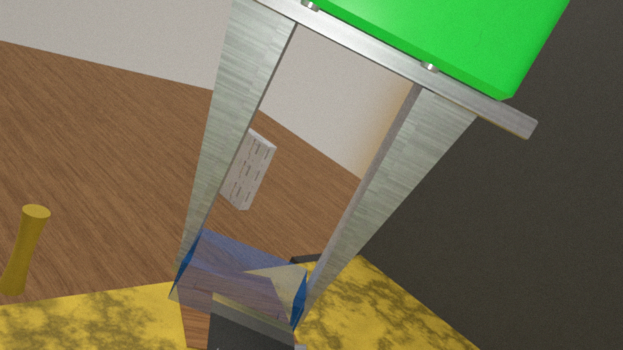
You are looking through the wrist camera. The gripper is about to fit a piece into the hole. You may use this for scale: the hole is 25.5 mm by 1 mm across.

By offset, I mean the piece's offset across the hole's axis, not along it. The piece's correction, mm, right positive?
-5 mm
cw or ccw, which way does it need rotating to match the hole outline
ccw
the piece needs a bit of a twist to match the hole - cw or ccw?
ccw
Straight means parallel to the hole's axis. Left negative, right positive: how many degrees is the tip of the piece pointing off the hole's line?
-9°
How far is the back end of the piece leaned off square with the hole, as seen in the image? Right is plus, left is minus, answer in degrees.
9°
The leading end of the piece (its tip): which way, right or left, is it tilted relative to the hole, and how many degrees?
Left, 9°
